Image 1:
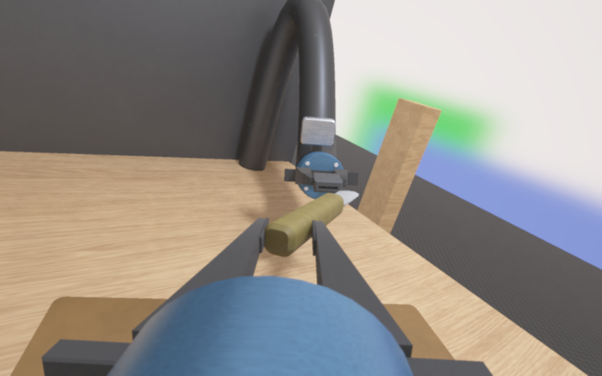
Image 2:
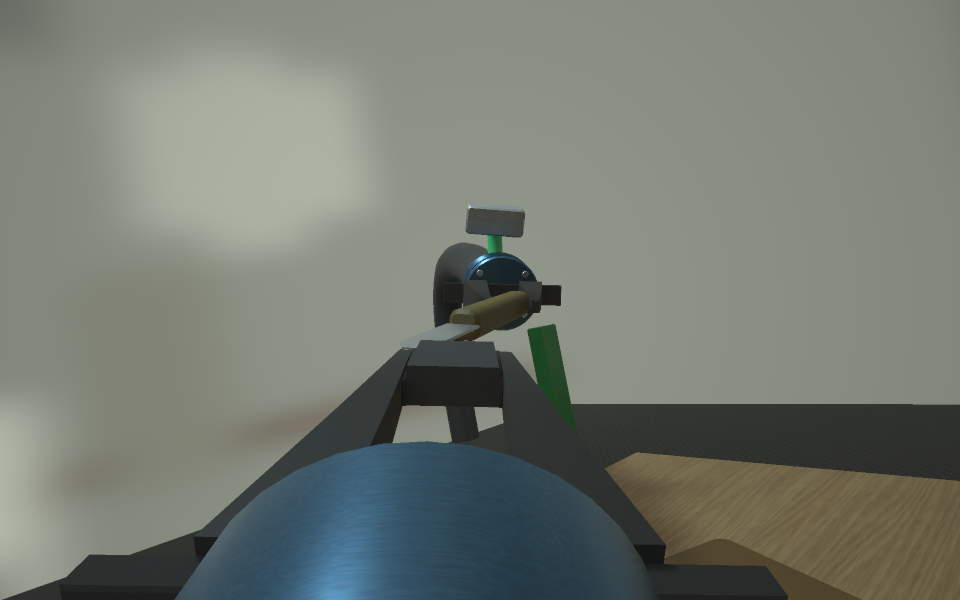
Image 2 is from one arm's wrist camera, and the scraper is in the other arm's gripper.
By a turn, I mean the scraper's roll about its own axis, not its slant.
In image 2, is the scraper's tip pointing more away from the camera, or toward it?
toward
